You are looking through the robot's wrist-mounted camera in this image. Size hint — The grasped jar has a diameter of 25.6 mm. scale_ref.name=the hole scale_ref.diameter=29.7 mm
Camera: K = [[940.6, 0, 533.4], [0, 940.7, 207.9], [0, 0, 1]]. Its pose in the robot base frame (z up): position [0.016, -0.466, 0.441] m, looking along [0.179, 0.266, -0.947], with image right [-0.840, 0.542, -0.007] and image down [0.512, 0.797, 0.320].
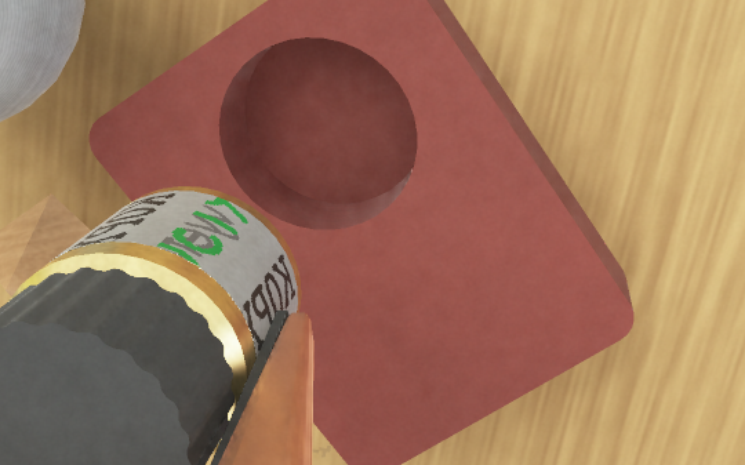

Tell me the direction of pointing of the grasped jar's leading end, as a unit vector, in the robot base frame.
[-0.01, 0.01, -1.00]
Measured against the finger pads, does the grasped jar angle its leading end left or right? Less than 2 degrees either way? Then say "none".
none
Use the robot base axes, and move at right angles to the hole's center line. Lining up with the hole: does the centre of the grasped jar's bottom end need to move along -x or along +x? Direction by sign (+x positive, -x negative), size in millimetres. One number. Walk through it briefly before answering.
Move right ≈ 9.2 mm, along [-0.84, 0.54, 0.00]
Move toward the bottom of the picture ≈ -11.4 mm, along [0.54, 0.84, 0.00]
x: 9.2 × -0.84 + -11.4 × 0.54 = -13.9 mm
Answer: -13.9
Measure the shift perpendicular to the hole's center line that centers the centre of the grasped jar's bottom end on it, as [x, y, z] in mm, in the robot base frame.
[-13.9, -4.6, 0.0]
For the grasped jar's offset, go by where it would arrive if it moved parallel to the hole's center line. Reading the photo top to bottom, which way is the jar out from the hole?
Toward the bottom
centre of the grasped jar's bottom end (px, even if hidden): (204, 278)
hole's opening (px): (318, 137)
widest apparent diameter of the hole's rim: 203 px
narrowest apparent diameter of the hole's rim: 186 px
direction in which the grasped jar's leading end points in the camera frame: [0.02, -0.32, 0.95]
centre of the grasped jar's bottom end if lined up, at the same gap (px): (268, 192)
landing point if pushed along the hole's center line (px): (264, 208)
